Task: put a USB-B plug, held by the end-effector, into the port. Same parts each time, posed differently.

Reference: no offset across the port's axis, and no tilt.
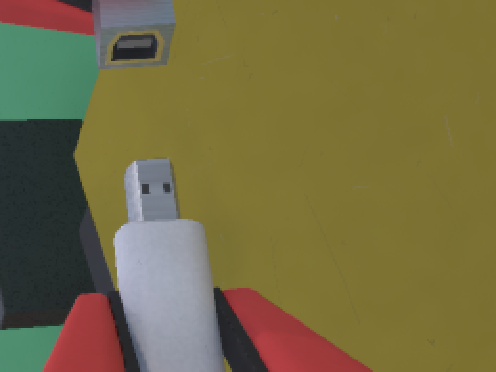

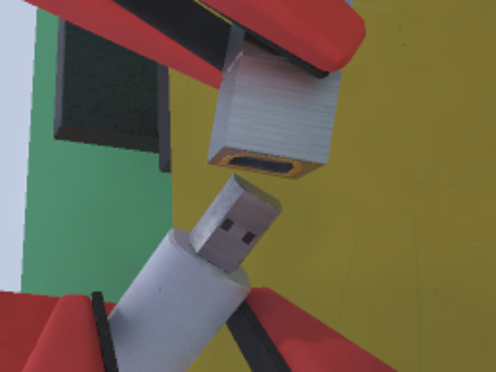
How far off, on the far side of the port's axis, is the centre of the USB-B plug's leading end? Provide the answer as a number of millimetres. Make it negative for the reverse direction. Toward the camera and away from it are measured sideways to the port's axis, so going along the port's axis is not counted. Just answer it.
+2

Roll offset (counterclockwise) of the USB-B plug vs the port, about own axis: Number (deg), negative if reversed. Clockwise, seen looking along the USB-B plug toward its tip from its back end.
0
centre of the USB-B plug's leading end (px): (259, 192)
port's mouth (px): (262, 163)

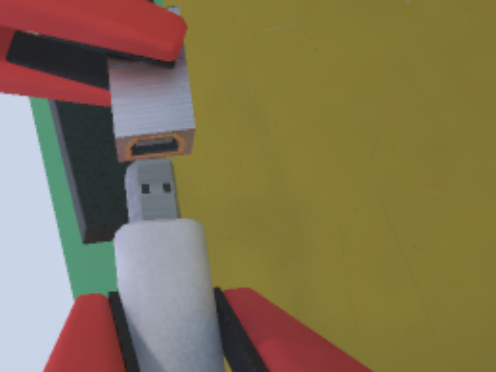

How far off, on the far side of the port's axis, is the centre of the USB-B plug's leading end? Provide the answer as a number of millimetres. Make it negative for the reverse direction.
-2

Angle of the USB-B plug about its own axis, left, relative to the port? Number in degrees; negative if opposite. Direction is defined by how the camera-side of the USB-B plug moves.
-8
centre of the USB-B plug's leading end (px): (149, 168)
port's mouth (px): (154, 146)

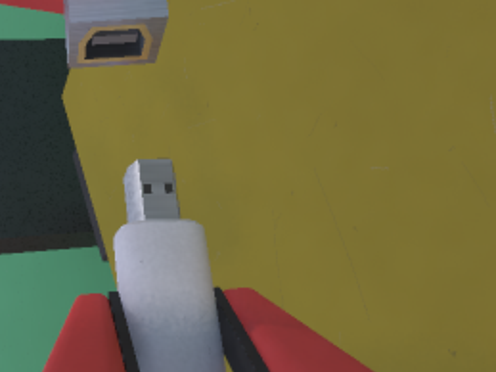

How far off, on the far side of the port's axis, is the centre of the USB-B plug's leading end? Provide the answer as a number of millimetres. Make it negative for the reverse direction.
+25

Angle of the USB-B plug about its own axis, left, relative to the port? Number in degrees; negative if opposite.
-5
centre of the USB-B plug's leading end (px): (149, 168)
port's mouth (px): (115, 44)

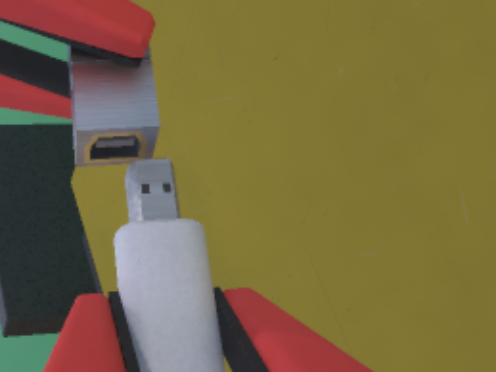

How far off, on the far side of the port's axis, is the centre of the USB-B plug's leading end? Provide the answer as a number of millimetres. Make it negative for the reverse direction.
+5

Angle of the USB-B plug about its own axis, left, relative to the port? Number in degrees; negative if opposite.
0
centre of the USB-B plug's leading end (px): (149, 168)
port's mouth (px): (115, 147)

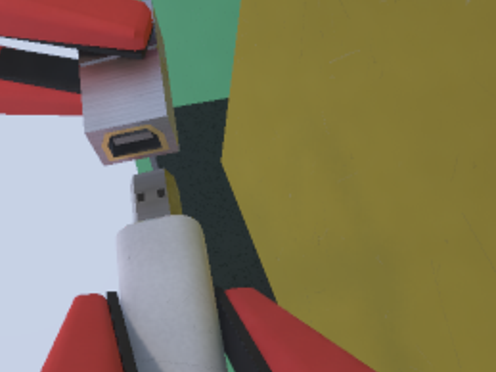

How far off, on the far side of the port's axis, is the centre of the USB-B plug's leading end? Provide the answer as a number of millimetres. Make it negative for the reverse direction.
+12

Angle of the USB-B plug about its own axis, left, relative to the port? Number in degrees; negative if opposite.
+1
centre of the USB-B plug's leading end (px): (152, 183)
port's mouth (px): (133, 142)

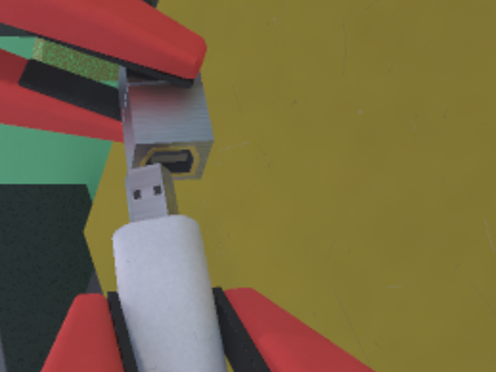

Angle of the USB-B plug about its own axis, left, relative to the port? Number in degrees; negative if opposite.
+17
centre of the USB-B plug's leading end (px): (147, 176)
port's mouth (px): (169, 162)

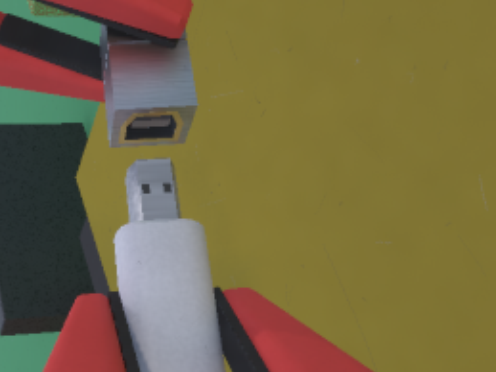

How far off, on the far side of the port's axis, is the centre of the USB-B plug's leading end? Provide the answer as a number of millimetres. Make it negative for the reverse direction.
+4

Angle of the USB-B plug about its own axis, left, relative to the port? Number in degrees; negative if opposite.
0
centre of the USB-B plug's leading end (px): (150, 167)
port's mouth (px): (151, 127)
